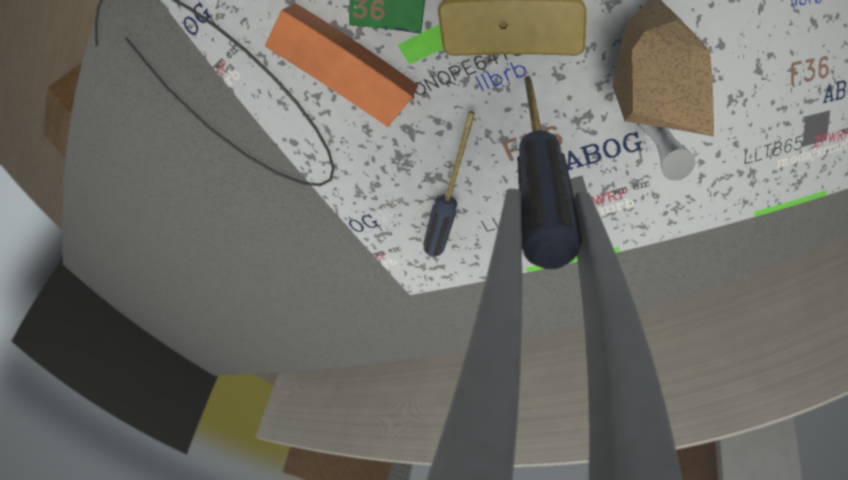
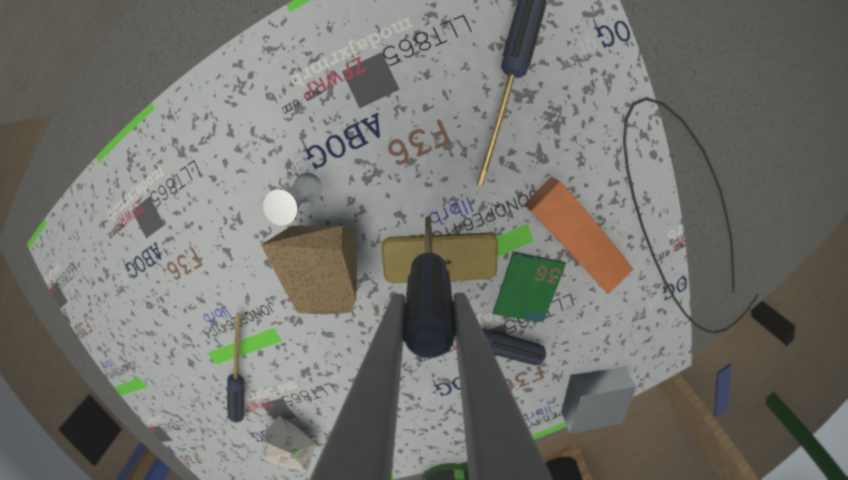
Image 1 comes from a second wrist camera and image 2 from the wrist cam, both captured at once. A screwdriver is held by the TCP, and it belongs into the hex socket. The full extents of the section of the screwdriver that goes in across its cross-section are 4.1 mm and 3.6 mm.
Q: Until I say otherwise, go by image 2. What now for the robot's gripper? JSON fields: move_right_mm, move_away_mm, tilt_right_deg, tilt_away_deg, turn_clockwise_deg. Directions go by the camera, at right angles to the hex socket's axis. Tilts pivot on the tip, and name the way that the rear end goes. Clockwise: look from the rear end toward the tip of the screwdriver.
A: {"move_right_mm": 9.9, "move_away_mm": 31.7, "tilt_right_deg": 1, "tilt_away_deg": -1, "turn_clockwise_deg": -2}
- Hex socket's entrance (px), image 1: [503, 25]
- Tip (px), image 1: [527, 78]
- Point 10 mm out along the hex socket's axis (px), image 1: [503, 30]
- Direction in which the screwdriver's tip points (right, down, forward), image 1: [0.17, -0.71, 0.68]
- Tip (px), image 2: [428, 218]
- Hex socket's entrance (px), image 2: [448, 261]
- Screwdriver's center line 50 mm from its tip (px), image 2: [428, 248]
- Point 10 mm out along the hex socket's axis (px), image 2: [449, 267]
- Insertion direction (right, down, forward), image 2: [0.00, -0.33, 0.94]
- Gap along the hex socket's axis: 1.1 mm
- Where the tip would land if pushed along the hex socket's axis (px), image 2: [428, 218]
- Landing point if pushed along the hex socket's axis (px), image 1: [527, 78]
